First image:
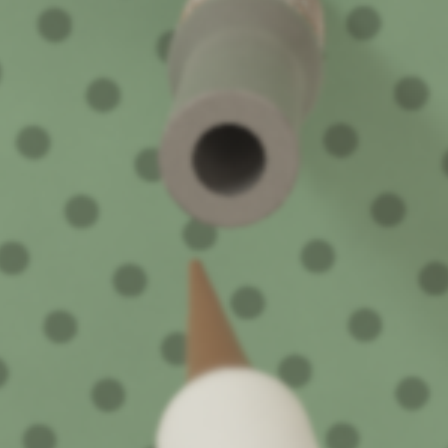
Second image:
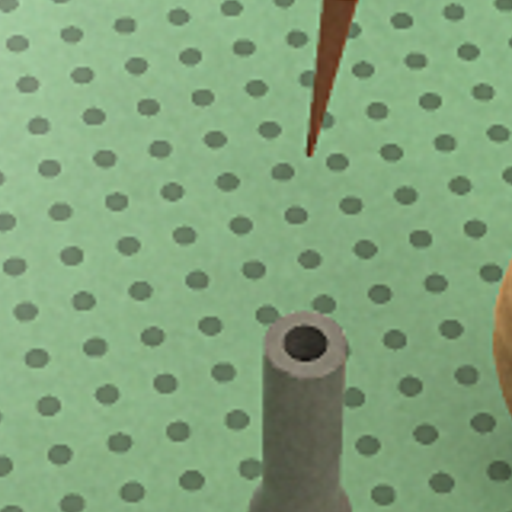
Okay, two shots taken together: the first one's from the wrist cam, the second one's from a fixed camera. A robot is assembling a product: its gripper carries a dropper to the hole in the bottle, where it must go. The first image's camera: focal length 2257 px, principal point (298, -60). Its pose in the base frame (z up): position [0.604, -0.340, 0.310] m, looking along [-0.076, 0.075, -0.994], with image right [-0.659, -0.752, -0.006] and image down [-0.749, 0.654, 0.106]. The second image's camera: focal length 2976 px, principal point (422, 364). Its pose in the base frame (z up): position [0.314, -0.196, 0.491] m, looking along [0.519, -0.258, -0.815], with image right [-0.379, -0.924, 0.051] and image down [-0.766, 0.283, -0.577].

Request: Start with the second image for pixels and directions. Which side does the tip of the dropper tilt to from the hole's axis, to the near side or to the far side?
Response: far side
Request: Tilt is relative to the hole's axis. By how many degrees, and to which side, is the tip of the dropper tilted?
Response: 6° to the left
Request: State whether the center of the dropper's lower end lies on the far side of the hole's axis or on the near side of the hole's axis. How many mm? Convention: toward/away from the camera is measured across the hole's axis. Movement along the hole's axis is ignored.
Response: far side, 2 mm
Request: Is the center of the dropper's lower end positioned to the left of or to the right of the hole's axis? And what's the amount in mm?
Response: 0 mm
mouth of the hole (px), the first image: (229, 159)
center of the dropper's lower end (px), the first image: (195, 265)
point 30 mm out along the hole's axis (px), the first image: (215, 232)
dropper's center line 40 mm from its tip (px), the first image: (232, 433)
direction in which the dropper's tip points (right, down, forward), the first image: [-0.10, -0.10, 0.99]
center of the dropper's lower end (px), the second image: (309, 154)
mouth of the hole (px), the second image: (305, 343)
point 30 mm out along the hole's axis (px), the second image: (309, 230)
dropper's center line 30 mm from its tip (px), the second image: (334, 27)
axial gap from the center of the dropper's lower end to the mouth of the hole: 47 mm
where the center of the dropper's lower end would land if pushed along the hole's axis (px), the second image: (303, 335)
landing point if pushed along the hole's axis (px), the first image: (220, 145)
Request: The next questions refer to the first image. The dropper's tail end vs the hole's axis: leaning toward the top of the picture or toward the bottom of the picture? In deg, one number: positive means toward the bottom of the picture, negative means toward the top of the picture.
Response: 0
